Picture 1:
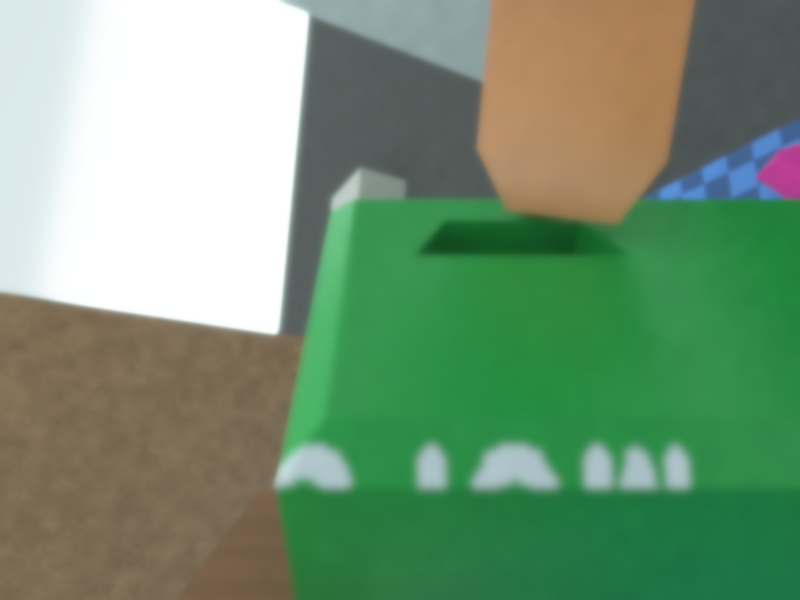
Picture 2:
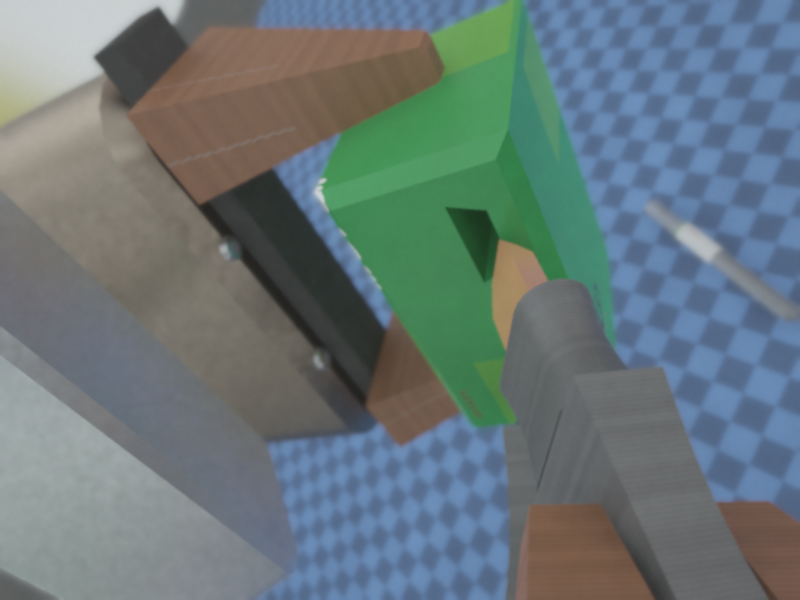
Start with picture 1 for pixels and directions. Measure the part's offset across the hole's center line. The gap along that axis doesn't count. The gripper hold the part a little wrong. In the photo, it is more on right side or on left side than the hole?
Right side
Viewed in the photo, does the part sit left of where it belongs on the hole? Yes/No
No
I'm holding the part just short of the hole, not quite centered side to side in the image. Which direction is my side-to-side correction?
Leftward.
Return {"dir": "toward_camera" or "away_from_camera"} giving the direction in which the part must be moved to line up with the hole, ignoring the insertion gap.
{"dir": "toward_camera"}
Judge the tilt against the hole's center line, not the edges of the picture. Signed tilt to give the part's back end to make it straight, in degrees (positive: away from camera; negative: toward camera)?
-20°
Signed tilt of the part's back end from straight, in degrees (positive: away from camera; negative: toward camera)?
+20°
